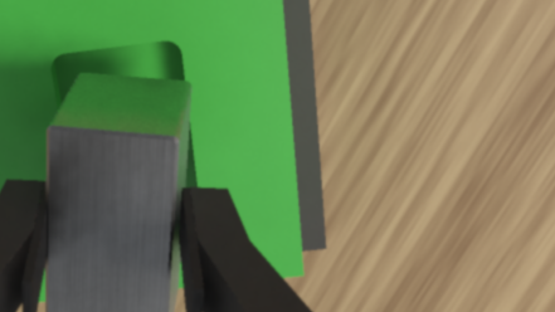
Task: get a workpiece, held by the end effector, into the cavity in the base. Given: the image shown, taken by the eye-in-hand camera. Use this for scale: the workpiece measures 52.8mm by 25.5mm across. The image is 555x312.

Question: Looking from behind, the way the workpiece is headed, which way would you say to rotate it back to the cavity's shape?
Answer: Counterclockwise.

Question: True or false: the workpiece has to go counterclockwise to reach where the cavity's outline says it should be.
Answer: True.

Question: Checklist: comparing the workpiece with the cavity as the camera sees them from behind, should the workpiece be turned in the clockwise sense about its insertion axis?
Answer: No

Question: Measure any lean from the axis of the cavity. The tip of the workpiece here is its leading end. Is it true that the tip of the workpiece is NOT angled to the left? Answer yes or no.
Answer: yes

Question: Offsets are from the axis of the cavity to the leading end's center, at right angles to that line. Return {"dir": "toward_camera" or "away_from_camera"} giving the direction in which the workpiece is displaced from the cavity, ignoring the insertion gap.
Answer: {"dir": "away_from_camera"}

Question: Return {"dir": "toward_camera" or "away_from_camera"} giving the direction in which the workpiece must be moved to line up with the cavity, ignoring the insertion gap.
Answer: {"dir": "toward_camera"}

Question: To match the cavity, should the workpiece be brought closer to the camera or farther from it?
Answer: Closer
